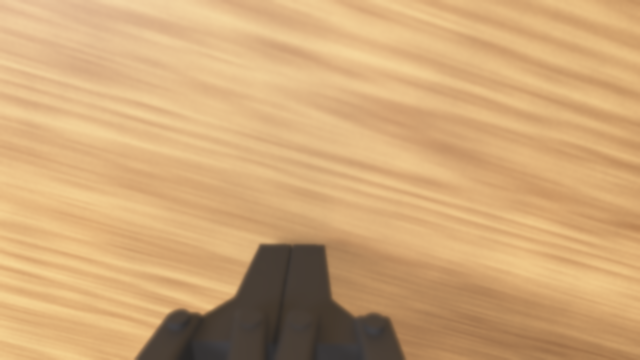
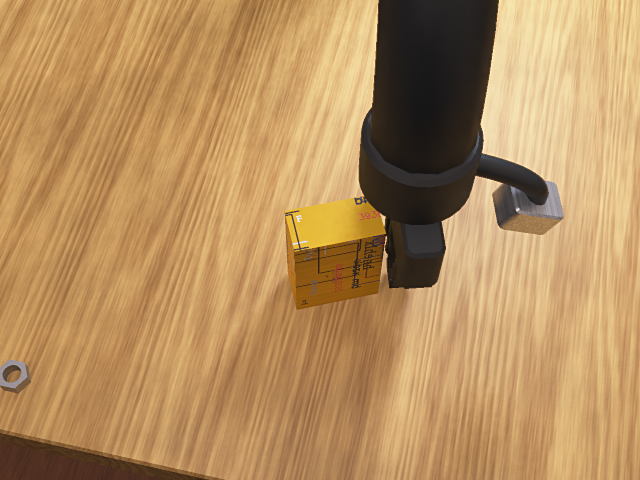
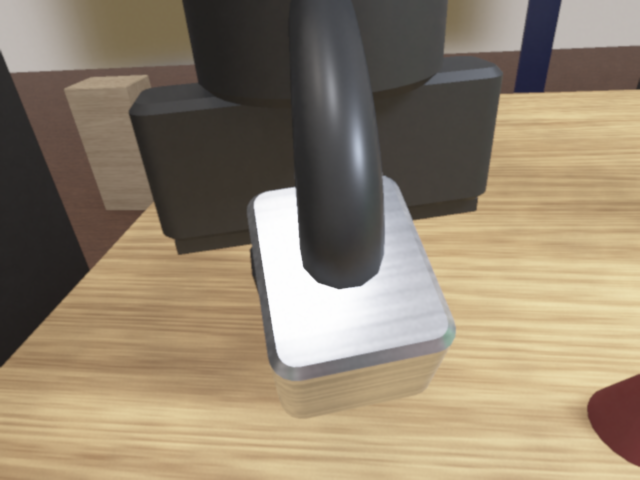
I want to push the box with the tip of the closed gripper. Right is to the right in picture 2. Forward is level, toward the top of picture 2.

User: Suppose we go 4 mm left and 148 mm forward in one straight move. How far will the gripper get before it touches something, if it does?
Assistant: All the way
